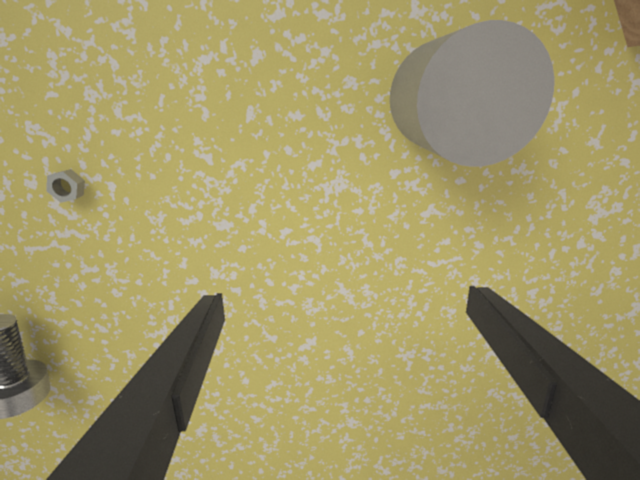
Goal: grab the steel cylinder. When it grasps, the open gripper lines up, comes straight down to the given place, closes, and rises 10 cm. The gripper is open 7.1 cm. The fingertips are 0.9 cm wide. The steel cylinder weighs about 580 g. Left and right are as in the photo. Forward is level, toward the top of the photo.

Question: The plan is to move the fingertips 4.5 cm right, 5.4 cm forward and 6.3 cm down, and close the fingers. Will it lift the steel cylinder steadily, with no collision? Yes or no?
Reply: Yes

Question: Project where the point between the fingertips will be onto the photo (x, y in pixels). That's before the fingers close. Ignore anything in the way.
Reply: (448, 100)

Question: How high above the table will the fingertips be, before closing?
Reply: 1.9 cm
